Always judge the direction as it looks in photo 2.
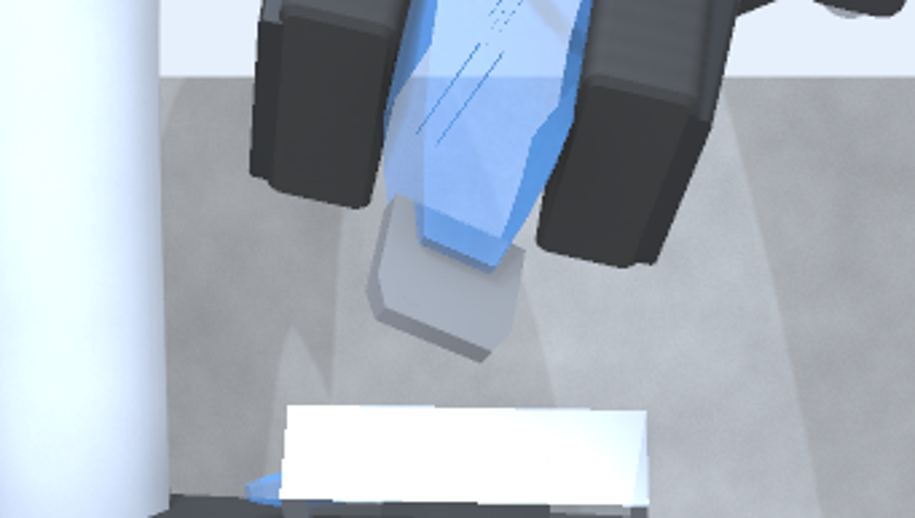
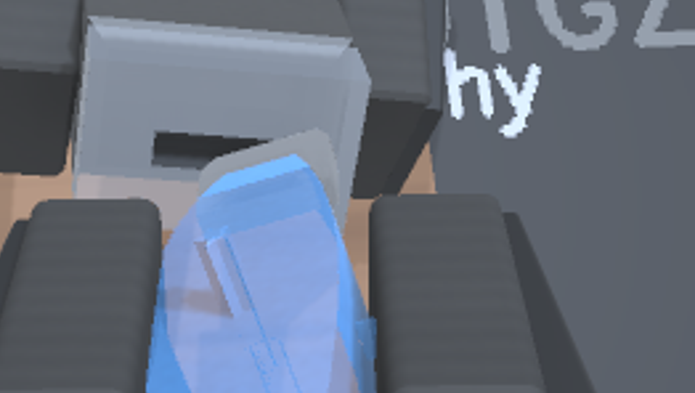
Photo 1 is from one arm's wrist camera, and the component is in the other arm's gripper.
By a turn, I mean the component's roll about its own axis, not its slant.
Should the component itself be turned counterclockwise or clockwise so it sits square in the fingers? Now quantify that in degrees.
clockwise, 17°
